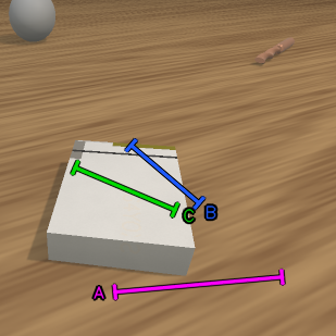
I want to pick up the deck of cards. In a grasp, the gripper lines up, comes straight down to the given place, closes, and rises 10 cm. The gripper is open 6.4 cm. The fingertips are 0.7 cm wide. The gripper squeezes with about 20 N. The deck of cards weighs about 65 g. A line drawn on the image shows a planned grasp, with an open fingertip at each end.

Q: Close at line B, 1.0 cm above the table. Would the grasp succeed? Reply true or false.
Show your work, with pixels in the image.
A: Open fingertips: (131, 145) and (198, 203)
Way in: clear.
The fingers overlap it by 0.6 cm from their tips.
They meet a corner or a slope.
That's too steep for friction to hold.
Answer: false
